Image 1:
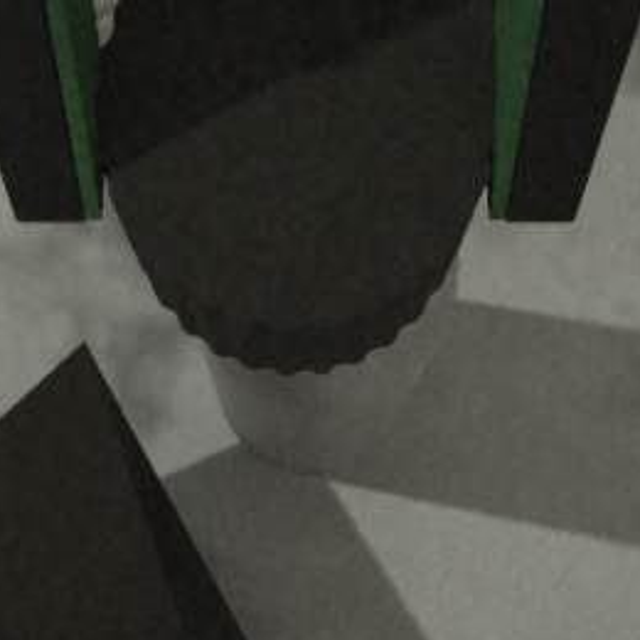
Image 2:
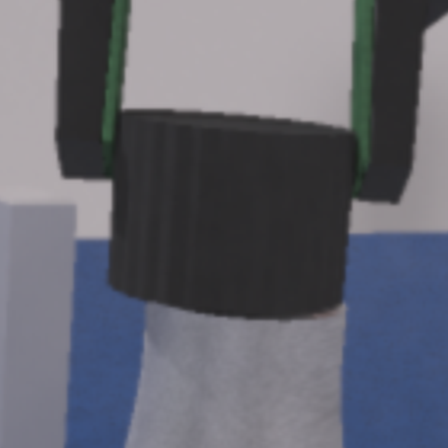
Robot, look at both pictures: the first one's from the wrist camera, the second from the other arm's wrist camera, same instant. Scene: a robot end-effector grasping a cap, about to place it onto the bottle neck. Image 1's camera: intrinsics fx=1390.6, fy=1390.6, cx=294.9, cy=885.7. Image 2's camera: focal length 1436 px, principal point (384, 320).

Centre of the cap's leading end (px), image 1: (295, 199)
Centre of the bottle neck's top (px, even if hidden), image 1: (327, 199)
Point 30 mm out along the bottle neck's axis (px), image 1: (335, 107)
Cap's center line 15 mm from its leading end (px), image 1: (295, 156)
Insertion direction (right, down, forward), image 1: [0.00, -0.20, 0.98]
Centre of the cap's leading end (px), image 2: (226, 289)
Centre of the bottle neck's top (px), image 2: (248, 295)
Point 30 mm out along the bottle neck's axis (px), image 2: (262, 111)
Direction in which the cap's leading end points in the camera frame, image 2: [-0.09, 0.98, 0.19]
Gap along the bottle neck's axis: 0.7 mm
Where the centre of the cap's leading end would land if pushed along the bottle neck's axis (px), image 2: (226, 293)
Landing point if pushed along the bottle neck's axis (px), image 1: (295, 200)
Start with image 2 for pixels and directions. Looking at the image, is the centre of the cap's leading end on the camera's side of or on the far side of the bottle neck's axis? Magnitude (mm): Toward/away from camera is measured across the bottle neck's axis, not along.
0.2 mm to the camera's side
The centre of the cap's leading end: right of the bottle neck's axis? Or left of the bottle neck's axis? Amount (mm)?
3.6 mm left
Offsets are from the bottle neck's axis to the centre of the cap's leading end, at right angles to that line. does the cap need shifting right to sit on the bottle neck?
yes
